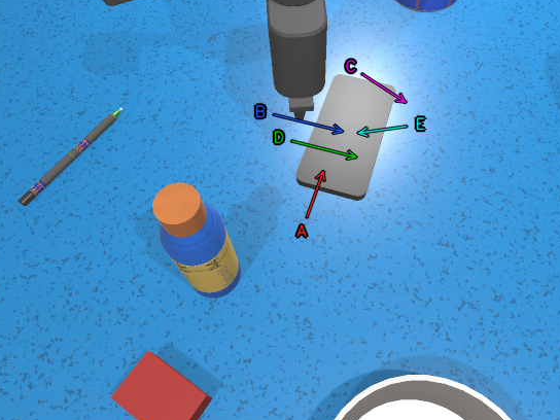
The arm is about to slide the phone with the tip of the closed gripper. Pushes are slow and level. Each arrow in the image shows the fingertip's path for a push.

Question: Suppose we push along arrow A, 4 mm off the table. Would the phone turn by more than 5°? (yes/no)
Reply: no
